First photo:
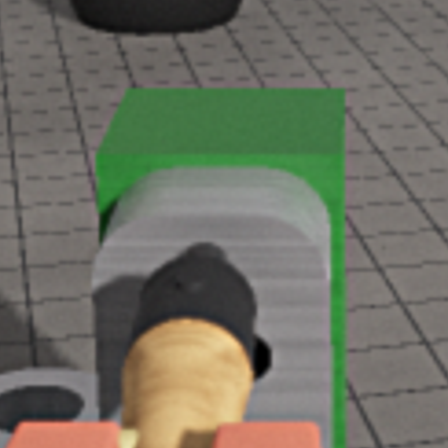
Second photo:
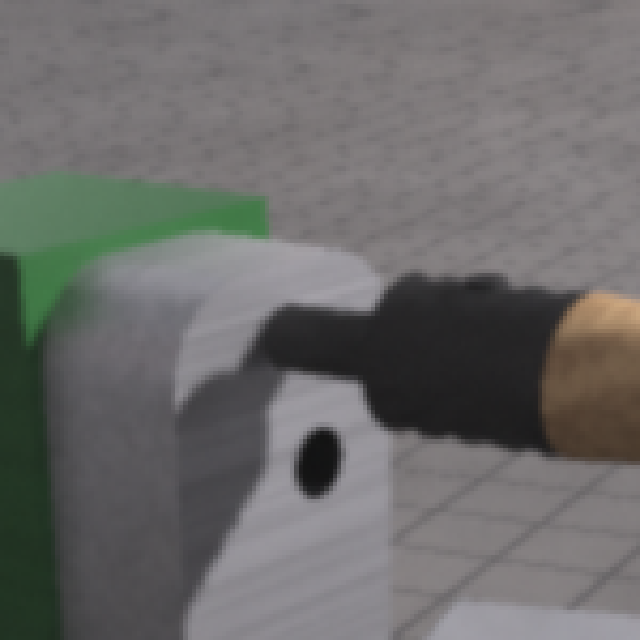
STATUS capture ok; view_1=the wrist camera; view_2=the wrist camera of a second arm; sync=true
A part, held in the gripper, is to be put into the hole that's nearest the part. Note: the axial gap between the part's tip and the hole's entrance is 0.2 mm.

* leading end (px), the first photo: x=204, y=264
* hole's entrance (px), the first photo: x=244, y=357
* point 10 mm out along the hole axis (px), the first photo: x=237, y=405
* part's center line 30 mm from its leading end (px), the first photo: x=183, y=404
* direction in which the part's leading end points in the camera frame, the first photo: [-0.04, -0.27, 0.96]
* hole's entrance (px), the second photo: x=318, y=462
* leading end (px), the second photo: x=285, y=337
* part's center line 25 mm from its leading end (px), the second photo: x=582, y=377
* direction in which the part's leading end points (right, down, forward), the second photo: [-0.73, -0.26, 0.63]
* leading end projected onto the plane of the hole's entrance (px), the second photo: x=282, y=336
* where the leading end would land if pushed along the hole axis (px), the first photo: x=204, y=263
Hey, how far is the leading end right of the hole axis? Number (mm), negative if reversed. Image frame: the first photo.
-6
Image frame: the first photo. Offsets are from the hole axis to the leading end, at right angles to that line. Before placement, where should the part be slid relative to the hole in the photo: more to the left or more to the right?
It should be slid more to the right.
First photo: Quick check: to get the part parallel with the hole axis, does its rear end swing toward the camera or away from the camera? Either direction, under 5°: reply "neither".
neither
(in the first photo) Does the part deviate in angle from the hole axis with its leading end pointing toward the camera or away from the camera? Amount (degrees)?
away, 2°
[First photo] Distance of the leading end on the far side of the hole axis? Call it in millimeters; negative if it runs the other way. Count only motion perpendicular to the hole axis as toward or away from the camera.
-9
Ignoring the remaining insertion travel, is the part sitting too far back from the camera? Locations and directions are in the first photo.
No.
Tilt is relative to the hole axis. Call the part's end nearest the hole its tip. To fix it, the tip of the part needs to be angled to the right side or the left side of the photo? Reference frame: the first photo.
It needs to be angled to the right side.
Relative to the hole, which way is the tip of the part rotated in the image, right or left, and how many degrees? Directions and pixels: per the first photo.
Left, 2 degrees
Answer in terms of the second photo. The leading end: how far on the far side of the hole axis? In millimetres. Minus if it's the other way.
-7
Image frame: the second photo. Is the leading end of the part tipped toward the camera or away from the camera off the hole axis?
toward
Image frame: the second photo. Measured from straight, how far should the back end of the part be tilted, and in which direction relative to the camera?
2°, toward the camera
